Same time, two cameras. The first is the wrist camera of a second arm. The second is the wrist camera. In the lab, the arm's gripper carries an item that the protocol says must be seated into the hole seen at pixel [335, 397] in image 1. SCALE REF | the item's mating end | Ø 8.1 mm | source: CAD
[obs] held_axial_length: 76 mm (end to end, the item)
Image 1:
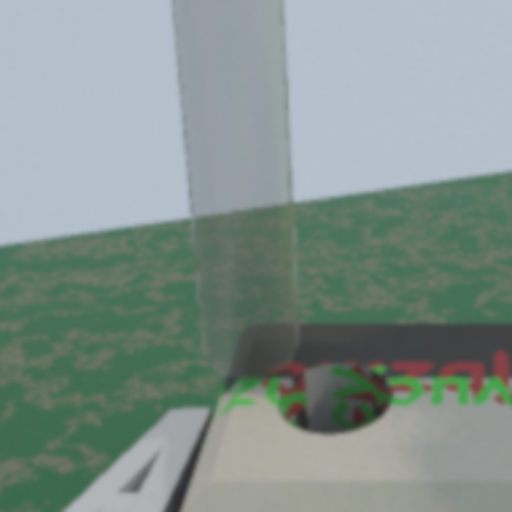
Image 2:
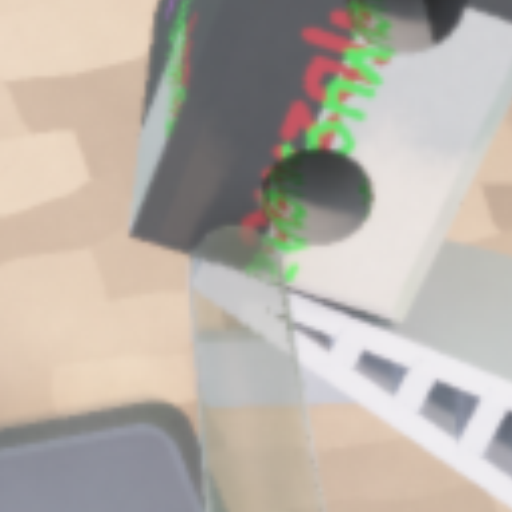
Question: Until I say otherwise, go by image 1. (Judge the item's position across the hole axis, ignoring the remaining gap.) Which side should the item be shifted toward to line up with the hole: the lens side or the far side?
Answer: the lens side

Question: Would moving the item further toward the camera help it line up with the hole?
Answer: Yes

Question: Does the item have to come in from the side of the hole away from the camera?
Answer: Yes

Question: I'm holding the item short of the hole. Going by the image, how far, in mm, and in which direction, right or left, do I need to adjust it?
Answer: 6.6 mm, right

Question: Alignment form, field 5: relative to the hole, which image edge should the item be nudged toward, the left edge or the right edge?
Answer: Right edge

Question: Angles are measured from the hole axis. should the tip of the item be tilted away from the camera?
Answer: no

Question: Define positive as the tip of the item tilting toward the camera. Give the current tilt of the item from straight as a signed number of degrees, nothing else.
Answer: -4
